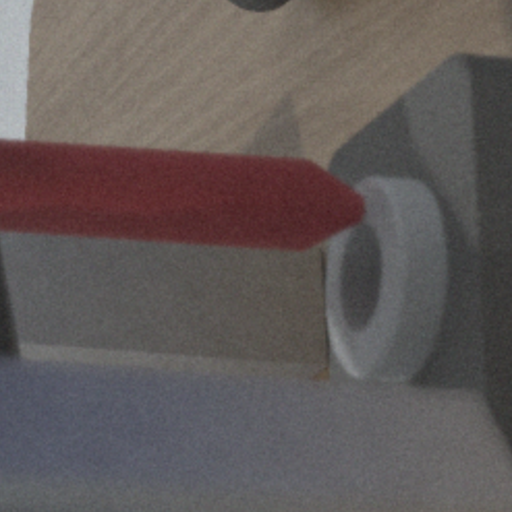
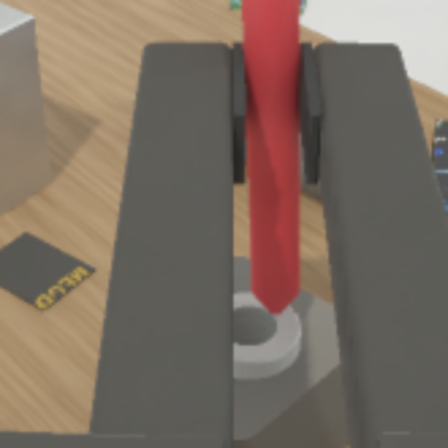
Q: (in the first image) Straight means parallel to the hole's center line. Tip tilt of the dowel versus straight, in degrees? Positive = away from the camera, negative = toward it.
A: -3°
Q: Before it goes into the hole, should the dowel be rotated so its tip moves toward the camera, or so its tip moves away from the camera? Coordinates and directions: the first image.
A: It should be rotated so its tip moves away from the camera.
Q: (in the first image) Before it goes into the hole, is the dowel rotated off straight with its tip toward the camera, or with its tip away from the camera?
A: It's rotated with its tip toward the camera.
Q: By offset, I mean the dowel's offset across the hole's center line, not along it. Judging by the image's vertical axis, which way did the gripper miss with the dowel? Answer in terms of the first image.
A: Up
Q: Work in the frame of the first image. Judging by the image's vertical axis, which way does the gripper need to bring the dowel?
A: Down
